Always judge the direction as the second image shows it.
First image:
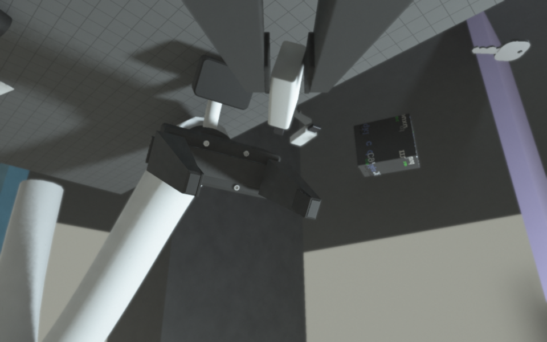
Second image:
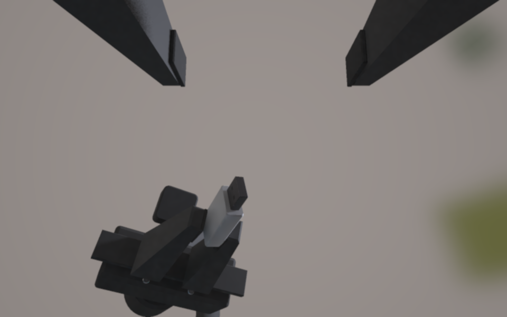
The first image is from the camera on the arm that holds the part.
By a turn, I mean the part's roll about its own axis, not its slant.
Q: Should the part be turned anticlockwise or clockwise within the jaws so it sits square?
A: clockwise

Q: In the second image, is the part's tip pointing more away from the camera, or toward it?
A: toward

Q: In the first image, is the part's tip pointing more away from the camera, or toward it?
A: away

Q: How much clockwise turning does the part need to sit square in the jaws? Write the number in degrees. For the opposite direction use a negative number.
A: 16
